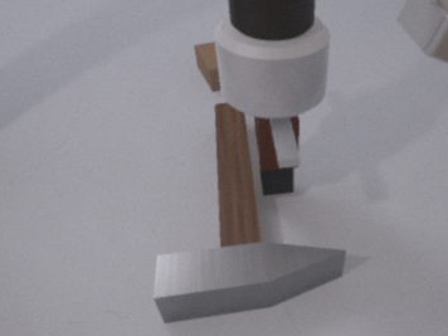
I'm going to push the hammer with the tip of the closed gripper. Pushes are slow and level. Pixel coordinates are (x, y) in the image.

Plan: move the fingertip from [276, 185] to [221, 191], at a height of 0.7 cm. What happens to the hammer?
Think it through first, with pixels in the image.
In the image, it goes mostly left.
The center of mass is at [237, 266]. Projected to the push's height, it's at [238, 273].
The push's line passes above the center of mass.
Pushing left, above the center of mass, turns it counterclockwise.
Answer: It slides, and turns counterclockwise by about 25° (seen from above).
